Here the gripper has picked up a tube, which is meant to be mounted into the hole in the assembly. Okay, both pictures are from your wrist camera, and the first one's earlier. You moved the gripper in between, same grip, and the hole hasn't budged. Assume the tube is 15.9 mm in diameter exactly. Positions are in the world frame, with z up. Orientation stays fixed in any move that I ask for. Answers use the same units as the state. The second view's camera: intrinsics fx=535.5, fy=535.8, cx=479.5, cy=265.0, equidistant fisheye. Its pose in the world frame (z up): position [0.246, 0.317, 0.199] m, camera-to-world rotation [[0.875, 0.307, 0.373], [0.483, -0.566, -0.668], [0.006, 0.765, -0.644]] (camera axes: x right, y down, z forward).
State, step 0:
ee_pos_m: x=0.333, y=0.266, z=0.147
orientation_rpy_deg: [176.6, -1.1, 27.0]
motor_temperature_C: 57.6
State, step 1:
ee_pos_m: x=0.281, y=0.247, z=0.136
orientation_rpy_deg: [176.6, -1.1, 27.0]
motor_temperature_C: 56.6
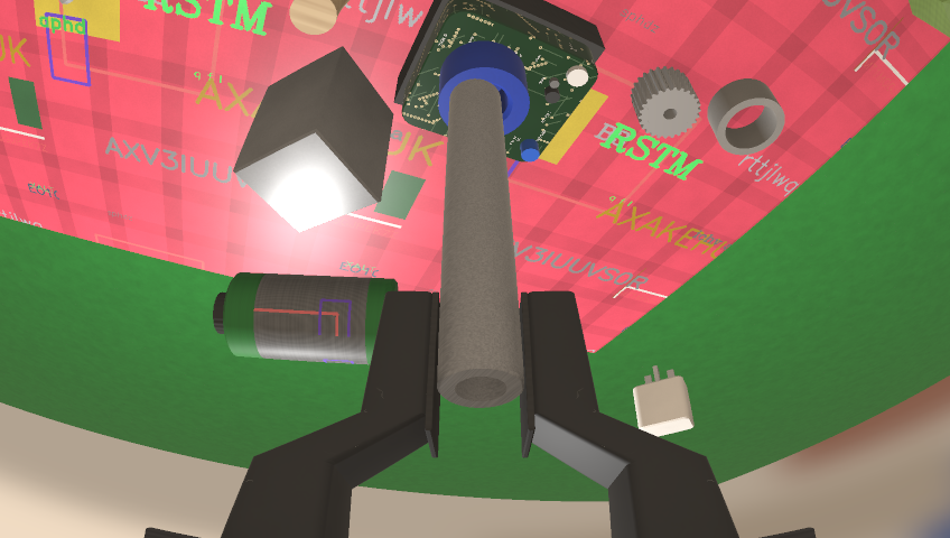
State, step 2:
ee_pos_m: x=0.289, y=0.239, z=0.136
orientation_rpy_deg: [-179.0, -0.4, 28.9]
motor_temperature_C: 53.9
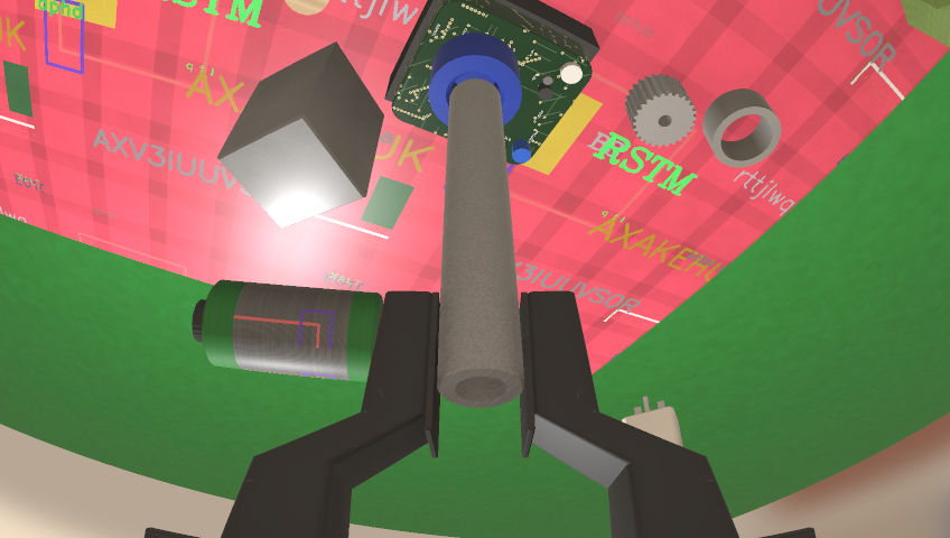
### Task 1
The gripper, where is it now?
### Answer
x=0.289, y=0.239, z=0.136

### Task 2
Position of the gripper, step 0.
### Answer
x=0.333, y=0.266, z=0.147

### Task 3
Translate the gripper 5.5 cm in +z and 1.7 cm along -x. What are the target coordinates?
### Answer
x=0.272, y=0.239, z=0.191
